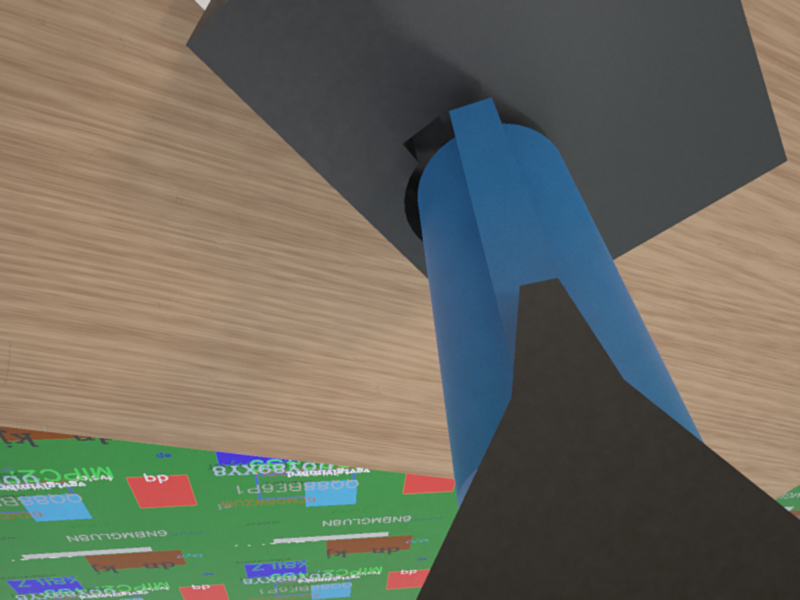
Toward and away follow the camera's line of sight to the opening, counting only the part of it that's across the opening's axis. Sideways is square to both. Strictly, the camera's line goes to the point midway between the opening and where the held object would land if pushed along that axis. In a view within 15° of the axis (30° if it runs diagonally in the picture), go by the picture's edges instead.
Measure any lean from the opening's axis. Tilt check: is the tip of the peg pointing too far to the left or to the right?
right
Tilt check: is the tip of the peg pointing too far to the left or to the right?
right
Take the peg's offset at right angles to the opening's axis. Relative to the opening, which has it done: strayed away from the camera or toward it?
toward
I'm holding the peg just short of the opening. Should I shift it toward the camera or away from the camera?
I should shift it away from the camera.
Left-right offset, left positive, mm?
-4 mm
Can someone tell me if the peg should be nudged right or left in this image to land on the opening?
It should be nudged left.
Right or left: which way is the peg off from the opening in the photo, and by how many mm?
Right, 4 mm
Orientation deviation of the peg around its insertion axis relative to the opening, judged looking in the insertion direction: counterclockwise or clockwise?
clockwise
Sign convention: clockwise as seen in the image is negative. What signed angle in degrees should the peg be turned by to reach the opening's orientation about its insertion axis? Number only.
20
